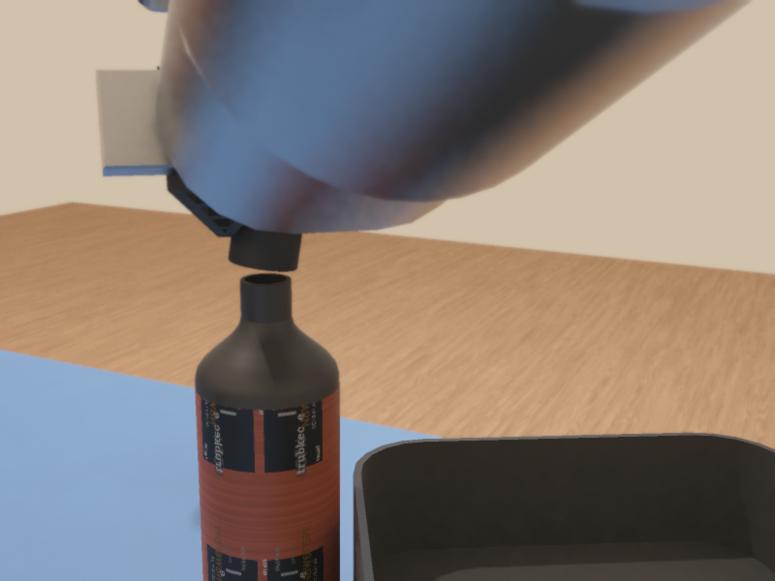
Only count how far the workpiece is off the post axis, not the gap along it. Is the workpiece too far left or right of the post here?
left
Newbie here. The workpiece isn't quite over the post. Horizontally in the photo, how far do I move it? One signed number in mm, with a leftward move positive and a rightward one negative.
-0.7 mm
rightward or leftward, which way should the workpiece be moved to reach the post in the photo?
rightward
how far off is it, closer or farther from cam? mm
farther, 3.8 mm
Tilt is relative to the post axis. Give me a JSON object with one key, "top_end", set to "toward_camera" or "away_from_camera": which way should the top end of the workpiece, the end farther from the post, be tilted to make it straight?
{"top_end": "toward_camera"}
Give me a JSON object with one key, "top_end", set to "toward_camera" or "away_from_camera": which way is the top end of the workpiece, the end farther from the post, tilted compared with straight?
{"top_end": "away_from_camera"}
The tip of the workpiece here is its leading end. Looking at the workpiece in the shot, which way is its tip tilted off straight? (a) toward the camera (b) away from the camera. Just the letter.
a
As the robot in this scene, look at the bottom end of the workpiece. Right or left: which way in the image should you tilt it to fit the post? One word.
right
